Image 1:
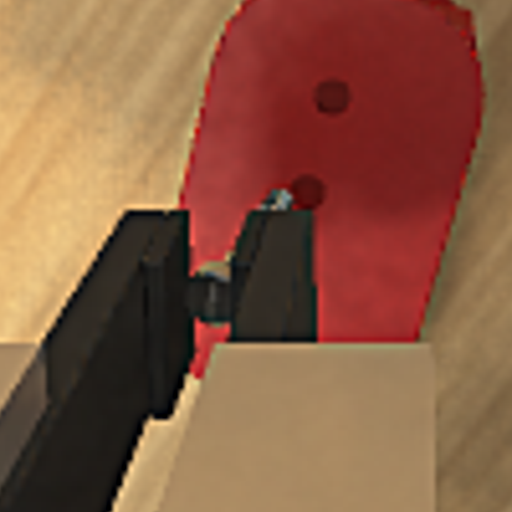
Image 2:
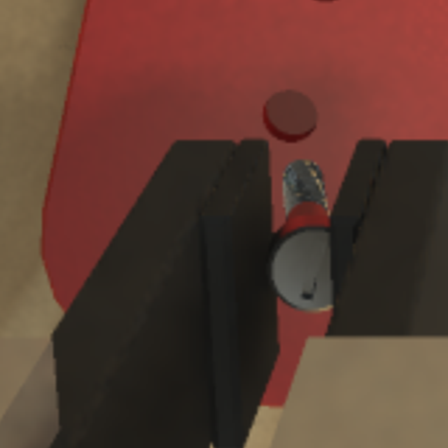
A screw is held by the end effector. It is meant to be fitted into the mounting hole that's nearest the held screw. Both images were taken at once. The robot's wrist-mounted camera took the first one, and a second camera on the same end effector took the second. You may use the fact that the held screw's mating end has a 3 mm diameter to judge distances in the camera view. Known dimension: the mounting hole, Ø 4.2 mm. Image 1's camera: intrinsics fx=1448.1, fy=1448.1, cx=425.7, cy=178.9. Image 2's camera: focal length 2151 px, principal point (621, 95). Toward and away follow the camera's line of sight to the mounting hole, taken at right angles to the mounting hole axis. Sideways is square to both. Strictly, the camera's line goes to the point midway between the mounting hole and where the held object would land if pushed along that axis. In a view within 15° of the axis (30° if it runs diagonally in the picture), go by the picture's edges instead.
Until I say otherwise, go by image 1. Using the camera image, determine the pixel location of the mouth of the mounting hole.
(307, 192)
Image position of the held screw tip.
(281, 200)
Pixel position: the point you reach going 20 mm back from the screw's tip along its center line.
(225, 281)
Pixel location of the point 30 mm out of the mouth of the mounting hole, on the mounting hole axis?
(282, 288)
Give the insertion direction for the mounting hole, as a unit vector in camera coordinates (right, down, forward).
[0.00, -0.29, 0.96]
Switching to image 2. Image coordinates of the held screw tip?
(302, 177)
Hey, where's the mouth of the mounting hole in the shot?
(290, 116)
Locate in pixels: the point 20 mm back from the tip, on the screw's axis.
(311, 252)
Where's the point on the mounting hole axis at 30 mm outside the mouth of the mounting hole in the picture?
(220, 259)
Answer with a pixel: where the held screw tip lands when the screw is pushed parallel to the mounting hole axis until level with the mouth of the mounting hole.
(318, 140)
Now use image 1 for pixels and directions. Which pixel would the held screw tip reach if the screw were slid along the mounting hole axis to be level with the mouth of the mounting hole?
(288, 176)
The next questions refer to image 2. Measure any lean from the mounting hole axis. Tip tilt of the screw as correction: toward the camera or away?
As correction, the tip should be tilted 9.0° toward the camera.
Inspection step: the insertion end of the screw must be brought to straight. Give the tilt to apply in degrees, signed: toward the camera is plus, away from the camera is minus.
9.0°
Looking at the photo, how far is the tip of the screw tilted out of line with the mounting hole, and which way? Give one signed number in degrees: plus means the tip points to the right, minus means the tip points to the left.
-6.7°
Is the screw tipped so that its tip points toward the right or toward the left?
Its tip points toward the left.
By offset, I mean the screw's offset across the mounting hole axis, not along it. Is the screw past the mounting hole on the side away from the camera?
Yes
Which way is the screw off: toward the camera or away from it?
Away from the camera, 0.8 mm.
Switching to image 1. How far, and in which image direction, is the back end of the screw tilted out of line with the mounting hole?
8.0° to the left
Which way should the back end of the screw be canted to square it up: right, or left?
It should be canted right.
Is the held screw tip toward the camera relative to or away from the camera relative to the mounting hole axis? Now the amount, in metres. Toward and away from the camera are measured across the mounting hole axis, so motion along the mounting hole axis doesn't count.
Toward, 0.0012 m
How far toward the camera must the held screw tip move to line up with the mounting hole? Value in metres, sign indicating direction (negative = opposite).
-0.0012
